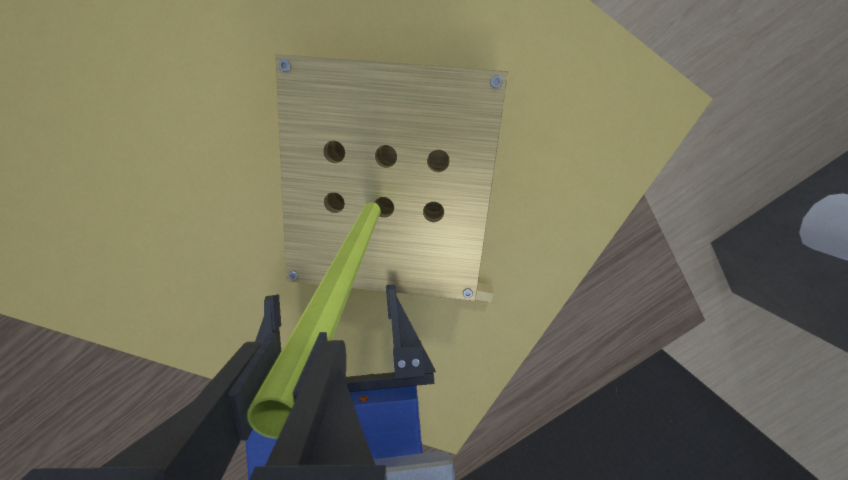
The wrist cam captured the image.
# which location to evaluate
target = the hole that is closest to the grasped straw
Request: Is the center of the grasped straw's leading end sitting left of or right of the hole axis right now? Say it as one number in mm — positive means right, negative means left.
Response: -5.5
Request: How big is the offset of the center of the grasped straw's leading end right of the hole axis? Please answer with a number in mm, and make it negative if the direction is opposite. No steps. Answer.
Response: -5.5
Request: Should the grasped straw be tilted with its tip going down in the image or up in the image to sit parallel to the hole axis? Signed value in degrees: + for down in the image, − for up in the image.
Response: 0
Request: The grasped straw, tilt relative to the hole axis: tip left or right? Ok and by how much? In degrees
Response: left, 4°
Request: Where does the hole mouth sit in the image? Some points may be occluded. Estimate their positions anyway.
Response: (383, 207)
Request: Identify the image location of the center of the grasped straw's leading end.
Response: (371, 210)
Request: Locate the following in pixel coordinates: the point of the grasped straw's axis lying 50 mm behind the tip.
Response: (358, 239)
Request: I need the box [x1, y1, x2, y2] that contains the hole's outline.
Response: [373, 196, 394, 217]
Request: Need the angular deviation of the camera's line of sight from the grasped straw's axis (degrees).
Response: 16°
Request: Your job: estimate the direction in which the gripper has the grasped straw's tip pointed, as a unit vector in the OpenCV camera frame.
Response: [0.01, -0.33, 0.94]
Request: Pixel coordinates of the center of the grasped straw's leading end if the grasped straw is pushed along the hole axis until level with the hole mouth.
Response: (374, 207)
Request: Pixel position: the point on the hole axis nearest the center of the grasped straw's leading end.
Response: (381, 210)
